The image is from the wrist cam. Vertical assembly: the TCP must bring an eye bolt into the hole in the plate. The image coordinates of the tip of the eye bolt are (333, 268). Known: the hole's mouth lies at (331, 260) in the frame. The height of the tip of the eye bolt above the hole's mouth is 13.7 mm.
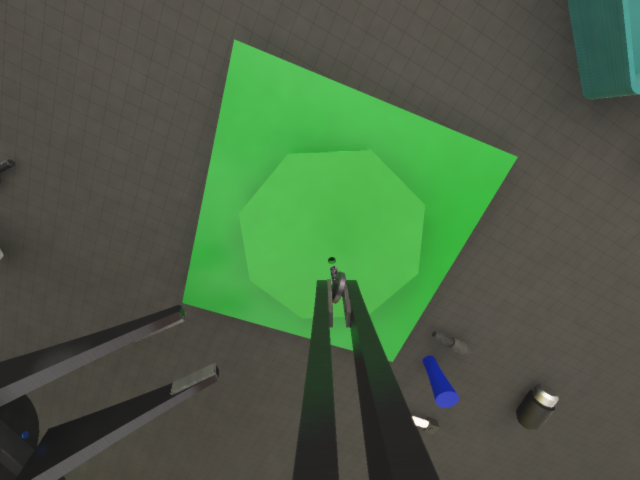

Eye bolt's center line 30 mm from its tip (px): (338, 291)
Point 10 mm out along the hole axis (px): (332, 267)
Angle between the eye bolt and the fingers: 4°
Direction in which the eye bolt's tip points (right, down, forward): [-0.04, -0.32, 0.95]
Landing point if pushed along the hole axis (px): (332, 259)
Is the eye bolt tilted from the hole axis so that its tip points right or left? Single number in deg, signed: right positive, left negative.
-3
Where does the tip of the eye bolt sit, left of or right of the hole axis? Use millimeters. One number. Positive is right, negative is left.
0.7
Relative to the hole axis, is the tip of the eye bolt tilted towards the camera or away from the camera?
Away
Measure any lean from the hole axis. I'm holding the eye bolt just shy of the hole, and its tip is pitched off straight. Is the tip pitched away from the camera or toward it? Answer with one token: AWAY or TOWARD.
AWAY
